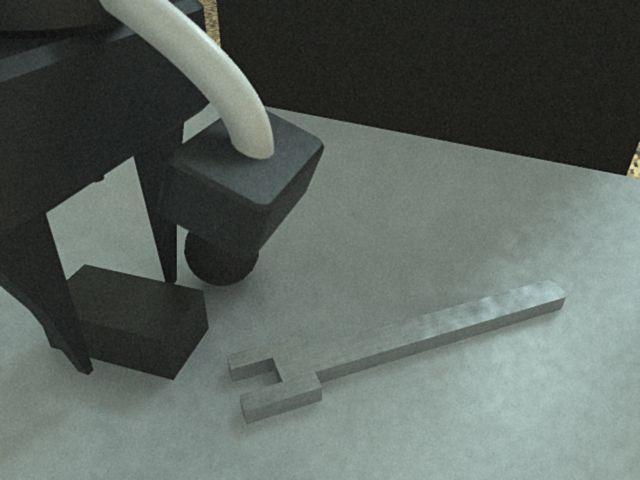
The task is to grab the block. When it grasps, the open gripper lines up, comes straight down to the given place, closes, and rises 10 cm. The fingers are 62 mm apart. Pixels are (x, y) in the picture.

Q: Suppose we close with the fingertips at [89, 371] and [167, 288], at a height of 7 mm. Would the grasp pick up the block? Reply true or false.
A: true
